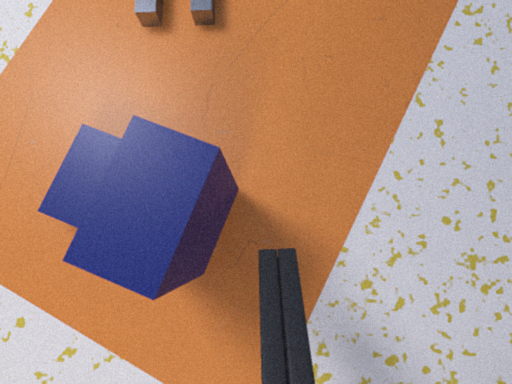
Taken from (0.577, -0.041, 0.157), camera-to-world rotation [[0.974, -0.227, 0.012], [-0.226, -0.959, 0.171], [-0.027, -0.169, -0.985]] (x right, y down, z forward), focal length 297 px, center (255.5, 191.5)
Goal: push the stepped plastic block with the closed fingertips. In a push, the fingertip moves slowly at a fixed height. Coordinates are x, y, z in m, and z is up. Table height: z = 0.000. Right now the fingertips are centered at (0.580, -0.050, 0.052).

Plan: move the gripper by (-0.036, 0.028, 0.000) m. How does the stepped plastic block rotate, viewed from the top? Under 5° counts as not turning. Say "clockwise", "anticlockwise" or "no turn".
no turn
